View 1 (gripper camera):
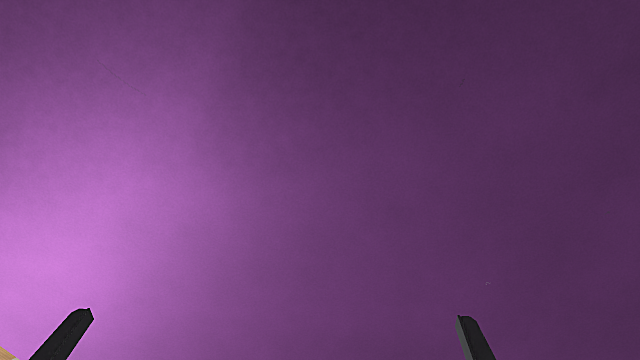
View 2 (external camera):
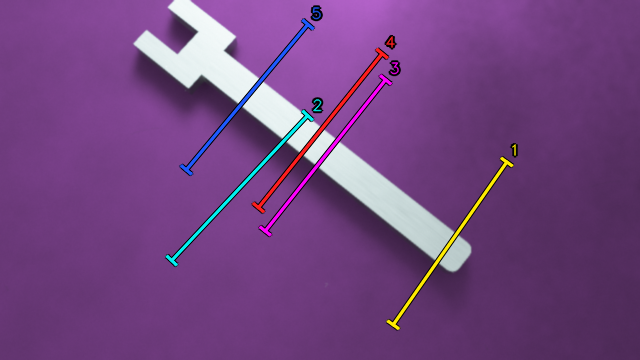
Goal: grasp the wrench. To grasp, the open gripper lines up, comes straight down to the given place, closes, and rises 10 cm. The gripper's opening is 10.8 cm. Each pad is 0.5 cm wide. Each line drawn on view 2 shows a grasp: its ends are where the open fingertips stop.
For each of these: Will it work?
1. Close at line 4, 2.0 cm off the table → No.
